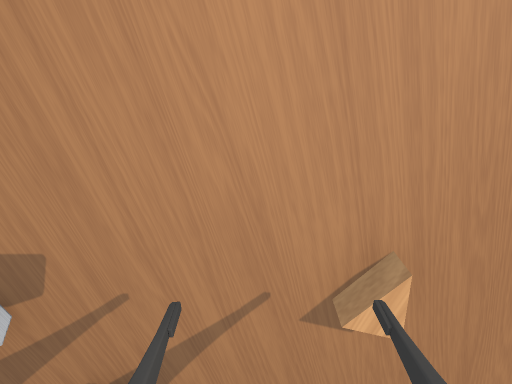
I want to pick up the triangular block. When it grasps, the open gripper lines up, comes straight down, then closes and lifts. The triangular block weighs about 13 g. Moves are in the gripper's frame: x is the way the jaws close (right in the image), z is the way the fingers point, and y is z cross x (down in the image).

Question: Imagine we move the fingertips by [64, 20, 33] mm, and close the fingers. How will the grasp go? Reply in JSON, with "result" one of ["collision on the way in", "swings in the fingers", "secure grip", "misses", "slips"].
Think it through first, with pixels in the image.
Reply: Open fingertips: [305, 285] and [452, 284]
Their height above the table: 15 mm
Way in: clear.
The fingers overlap it by 8 mm from their tips.
Width at the pads: 14 mm
Once gripped, the pads press on it about 25° from head-on.
Weight: about 13 g
Center of mass: [376, 301], 17 mm horizontally from the middle of where it's gripped
The pads can hold that.
Answer: {"result": "secure grip"}

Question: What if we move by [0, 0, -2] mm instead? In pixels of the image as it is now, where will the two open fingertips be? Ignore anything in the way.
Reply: [180, 308] and [374, 306]
